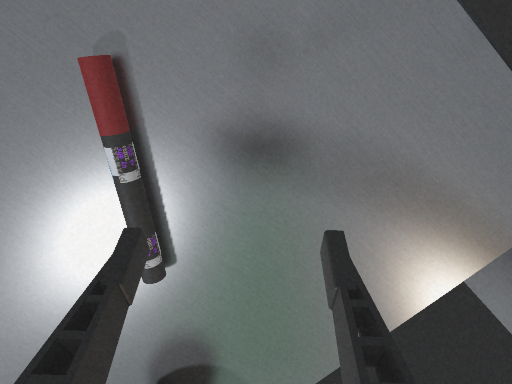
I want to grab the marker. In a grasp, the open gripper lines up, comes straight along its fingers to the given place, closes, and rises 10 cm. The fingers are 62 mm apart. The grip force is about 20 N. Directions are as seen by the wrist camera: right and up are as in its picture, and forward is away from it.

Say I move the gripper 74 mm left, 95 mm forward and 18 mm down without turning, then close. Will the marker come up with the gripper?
Yes.
